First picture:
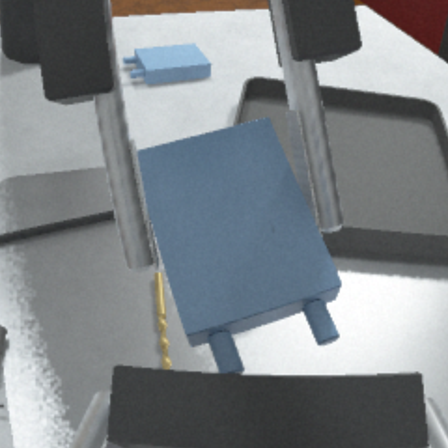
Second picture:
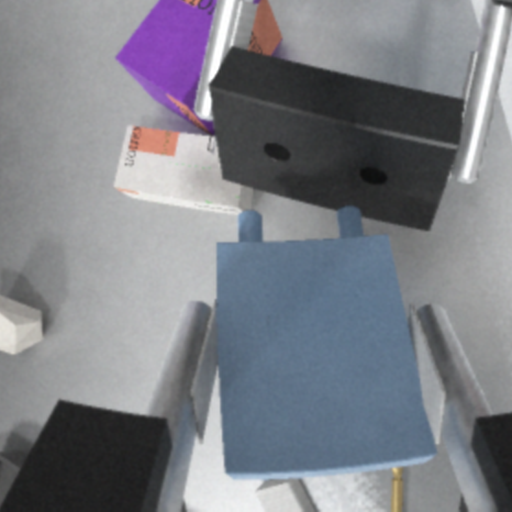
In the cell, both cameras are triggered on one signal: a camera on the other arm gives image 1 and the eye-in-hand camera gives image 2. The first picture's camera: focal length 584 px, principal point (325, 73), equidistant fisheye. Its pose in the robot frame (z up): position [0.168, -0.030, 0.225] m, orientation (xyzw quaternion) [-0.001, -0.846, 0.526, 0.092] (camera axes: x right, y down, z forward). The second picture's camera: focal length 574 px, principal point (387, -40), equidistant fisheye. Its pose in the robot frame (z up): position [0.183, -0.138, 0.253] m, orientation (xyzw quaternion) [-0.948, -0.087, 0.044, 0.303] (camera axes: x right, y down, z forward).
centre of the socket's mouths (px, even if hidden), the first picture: (268, 390)
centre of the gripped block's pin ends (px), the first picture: (282, 359)
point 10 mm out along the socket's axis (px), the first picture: (268, 349)
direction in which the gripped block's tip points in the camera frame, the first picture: [0.38, 0.73, -0.57]
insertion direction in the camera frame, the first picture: [0.03, 0.75, -0.66]
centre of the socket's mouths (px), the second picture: (324, 165)
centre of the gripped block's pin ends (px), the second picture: (299, 213)
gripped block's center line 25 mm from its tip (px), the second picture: (308, 299)
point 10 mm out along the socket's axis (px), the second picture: (313, 195)
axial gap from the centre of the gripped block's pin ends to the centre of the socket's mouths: 10.1 mm
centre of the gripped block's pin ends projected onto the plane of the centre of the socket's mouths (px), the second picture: (309, 183)
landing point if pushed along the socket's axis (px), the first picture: (282, 397)
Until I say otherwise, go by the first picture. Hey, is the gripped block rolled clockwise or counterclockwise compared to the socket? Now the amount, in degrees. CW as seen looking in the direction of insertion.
0 degrees
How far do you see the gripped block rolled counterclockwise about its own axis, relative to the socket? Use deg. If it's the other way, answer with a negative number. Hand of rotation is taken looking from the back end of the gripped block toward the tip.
0
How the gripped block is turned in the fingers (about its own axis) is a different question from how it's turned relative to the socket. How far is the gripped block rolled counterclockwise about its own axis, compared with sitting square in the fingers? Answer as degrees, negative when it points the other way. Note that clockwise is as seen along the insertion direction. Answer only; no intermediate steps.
0
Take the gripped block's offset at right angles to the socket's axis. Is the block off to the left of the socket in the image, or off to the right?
It's off to the right.
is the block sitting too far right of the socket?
yes
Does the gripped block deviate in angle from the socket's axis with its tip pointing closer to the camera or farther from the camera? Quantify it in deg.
2 degrees farther
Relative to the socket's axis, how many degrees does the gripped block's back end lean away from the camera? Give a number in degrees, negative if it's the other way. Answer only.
-2
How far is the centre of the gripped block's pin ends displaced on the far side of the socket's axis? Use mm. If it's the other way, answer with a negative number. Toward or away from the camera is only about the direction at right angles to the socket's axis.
10.5
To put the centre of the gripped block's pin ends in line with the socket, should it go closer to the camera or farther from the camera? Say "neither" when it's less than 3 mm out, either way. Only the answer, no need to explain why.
closer
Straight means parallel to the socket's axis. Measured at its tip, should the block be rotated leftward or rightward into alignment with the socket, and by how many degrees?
Leftward, 21°
